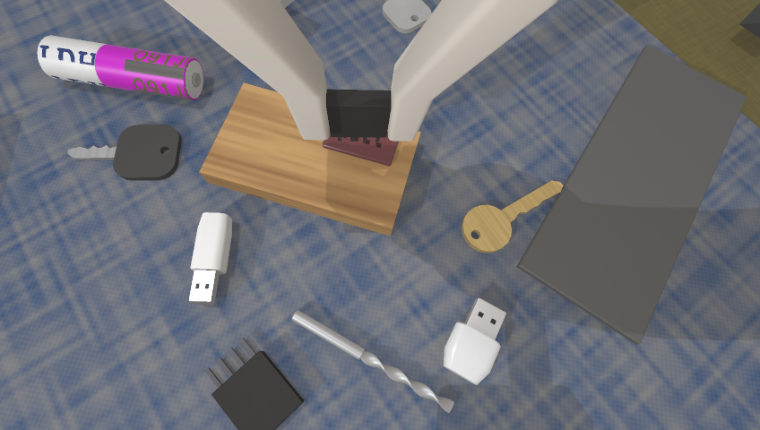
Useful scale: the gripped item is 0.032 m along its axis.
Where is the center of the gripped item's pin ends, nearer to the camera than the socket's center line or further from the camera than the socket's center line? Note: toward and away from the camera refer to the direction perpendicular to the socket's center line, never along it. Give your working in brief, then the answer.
Bottom at [358, 139], socket at [361, 139]
Gap along the axis ≈ 6.5 mm
Pushed straight in, it lands at [358, 147]
Its miss has a component of 8.1 px nearer to the camera
Scale that way ≈ 2.08 px/mm
Offset = 8.1 / 2.08 = 3.9 mm
Answer: nearer

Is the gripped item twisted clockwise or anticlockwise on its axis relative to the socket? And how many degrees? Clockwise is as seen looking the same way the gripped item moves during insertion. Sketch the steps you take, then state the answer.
Across its bottom, its midline runs from [338, 139] to [379, 139]
Matched to the socket, that would run from [339, 133] to [378, 145]
So it's rolled about 17° anticlockwise
Answer: anticlockwise, 17 deg

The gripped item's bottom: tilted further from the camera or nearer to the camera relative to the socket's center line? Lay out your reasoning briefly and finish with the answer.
Bottom at [358, 139]
30 mm back along its center line: [358, 101]
If it were straight, that would be at [359, 93]
The difference has a component of 7.6 px nearer to the camera
At about 2.51 px/mm, that's 7.6 / 2.51 = 3.0 mm
Its rear end leans asin(3.0 / 30) = 6° that way, so its bottom points further from the camera
Answer: further

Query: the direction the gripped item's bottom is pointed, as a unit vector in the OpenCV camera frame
[-0.04, 0.24, 0.97]

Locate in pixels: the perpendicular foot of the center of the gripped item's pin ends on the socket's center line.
[361, 131]

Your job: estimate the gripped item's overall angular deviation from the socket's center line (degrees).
6 deg
